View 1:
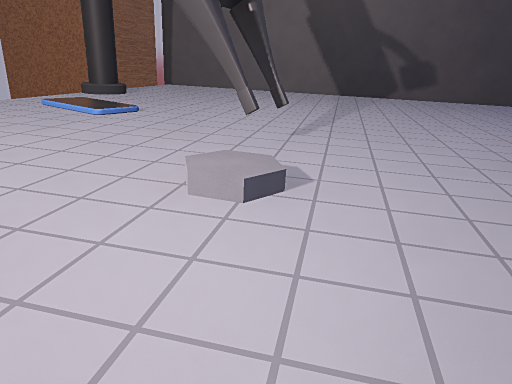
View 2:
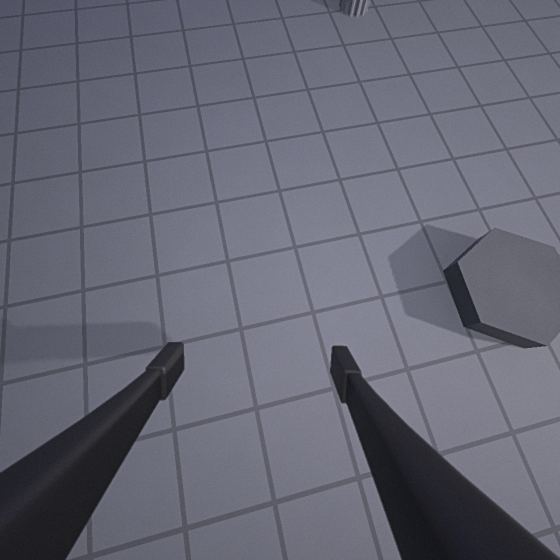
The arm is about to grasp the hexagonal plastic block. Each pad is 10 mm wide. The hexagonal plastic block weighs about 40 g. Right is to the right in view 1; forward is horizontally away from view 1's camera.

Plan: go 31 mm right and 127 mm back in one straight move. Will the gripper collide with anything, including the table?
No
